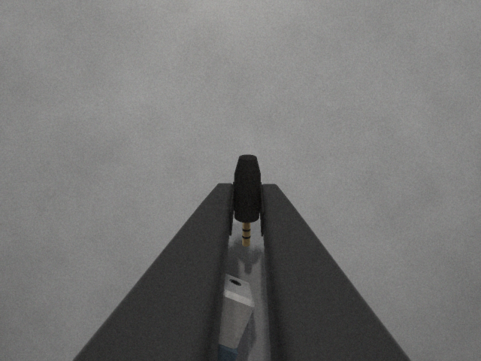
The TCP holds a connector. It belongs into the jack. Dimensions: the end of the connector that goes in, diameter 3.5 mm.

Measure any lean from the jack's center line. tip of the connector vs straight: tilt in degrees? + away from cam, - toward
+25°

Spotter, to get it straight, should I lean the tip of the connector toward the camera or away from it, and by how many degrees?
Toward the camera, 25°

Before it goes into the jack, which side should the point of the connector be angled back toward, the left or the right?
It should be angled back toward the left.

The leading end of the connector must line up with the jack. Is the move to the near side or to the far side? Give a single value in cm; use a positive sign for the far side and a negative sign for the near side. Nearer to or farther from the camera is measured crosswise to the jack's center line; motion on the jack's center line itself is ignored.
0.03

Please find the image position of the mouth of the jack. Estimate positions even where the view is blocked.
(235,282)

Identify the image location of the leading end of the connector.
(246,245)

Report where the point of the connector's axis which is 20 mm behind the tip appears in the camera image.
(246,203)

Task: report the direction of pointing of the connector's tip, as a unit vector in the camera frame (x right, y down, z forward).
[-0.01, 0.92, 0.39]

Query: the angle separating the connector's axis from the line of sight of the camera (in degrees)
56

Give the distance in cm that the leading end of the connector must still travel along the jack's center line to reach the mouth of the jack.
1.67 cm

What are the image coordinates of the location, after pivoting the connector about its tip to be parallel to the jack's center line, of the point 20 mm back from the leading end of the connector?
(264,202)

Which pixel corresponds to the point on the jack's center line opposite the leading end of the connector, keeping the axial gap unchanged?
(250,246)

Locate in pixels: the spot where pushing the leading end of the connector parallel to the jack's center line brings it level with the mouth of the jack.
(231,280)
